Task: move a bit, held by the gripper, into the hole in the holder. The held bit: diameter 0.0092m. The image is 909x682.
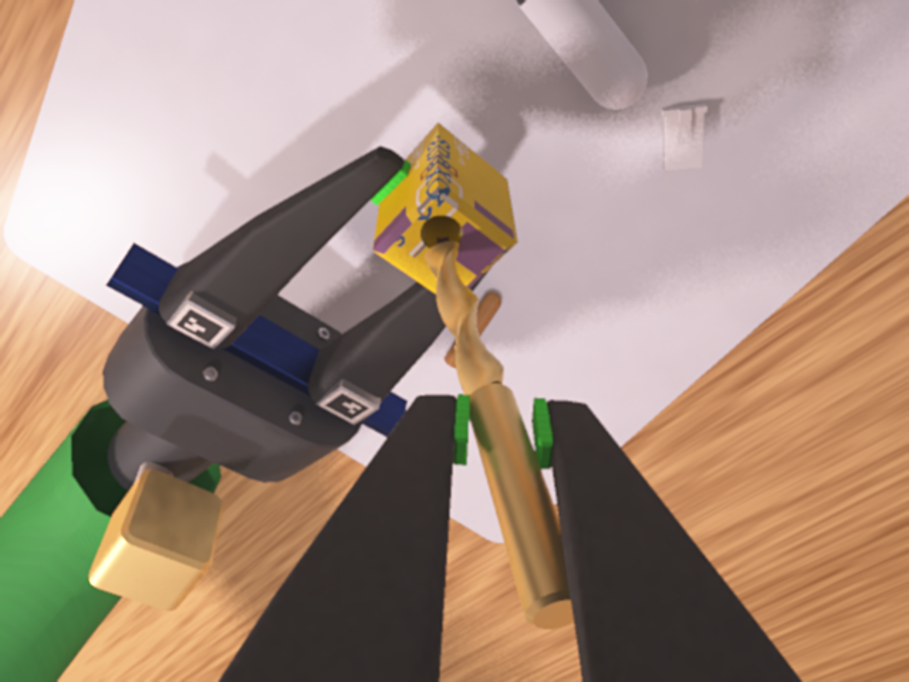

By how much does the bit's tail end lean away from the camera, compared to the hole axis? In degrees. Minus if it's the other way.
-1

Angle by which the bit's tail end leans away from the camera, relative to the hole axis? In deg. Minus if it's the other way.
-1

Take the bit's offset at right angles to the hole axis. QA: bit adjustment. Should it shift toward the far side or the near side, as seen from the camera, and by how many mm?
Near side, 4.2 mm

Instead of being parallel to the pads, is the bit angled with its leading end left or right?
left
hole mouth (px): (441, 233)
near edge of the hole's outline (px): (441, 215)
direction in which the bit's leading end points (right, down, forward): [-0.19, -0.62, 0.76]

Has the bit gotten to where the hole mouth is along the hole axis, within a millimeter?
yes
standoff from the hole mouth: 0.9 mm
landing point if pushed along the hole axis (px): (441, 248)
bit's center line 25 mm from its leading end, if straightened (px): (441, 312)
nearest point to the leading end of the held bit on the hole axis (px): (441, 235)
